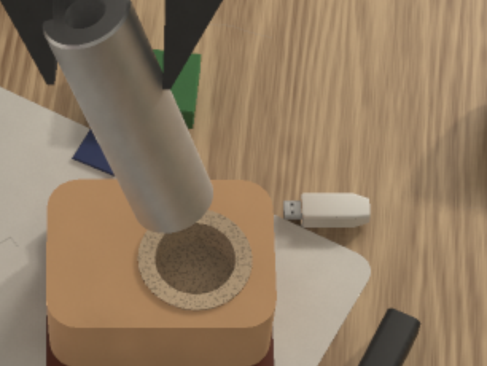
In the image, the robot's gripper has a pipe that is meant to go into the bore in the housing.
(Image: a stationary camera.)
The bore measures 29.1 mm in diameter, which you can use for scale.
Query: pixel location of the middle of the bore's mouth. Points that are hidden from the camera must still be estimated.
(195, 258)
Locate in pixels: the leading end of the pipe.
(173, 200)
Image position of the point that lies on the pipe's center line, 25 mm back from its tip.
(151, 152)
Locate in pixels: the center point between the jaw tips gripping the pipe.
(109, 79)
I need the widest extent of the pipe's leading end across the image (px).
83
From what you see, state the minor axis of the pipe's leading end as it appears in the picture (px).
60
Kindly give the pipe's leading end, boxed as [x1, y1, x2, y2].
[134, 168, 213, 233]
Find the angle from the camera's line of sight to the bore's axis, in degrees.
29
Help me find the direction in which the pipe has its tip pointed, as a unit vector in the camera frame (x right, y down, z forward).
[0.27, 0.51, 0.81]
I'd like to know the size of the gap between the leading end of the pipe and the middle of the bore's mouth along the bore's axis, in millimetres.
30
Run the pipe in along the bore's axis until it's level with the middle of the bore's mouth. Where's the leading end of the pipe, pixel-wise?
(171, 243)
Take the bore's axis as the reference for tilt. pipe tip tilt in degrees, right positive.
19
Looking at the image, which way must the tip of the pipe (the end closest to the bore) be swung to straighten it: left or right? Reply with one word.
left
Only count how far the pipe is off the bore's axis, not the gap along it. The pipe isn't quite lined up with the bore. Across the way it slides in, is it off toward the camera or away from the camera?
away
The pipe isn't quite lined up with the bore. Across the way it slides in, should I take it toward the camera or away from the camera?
toward
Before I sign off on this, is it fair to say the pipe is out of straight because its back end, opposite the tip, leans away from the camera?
Yes
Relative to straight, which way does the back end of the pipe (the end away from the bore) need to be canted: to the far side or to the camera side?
Camera side
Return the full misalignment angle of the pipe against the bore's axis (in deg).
21
